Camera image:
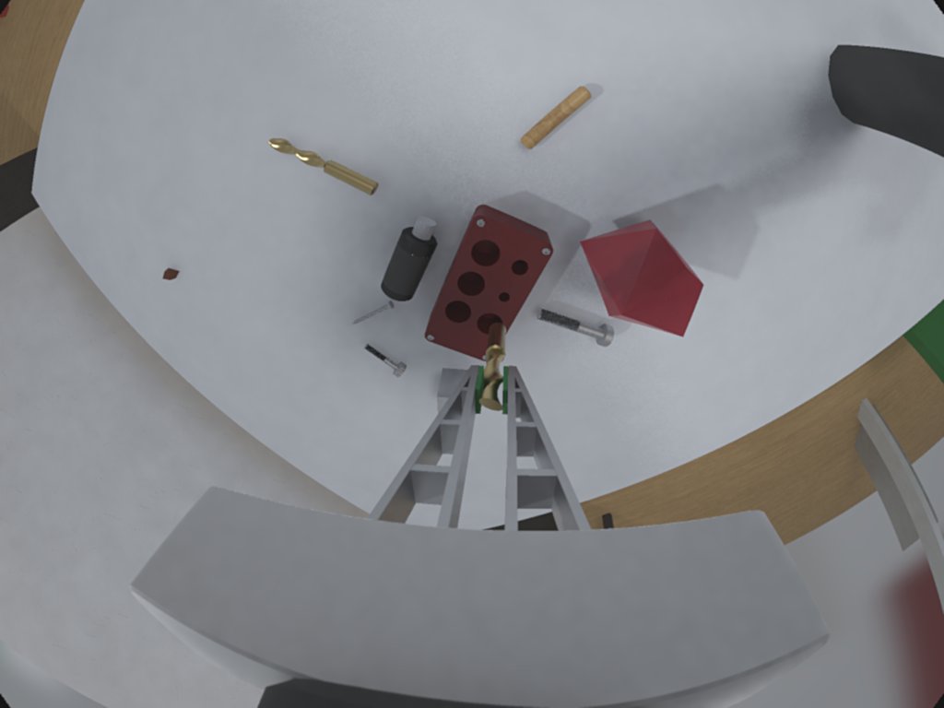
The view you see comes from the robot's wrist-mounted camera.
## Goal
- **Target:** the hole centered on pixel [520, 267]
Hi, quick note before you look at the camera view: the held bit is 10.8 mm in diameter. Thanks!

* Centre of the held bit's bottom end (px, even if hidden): (497, 329)
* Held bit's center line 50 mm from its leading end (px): (495, 360)
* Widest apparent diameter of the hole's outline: 17 px
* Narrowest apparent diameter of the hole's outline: 15 px
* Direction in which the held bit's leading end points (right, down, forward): [0.09, -0.38, 0.92]
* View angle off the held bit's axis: 19°
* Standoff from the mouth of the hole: 37.3 mm
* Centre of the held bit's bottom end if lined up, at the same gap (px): (522, 293)
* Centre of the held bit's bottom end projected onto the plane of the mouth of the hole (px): (498, 300)
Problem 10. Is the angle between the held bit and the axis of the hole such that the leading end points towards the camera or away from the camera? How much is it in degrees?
Away, 16°
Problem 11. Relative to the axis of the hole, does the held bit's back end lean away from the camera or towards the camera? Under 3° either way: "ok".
Towards
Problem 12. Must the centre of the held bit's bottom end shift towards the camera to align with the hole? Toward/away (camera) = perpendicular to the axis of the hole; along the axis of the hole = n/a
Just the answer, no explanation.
Yes
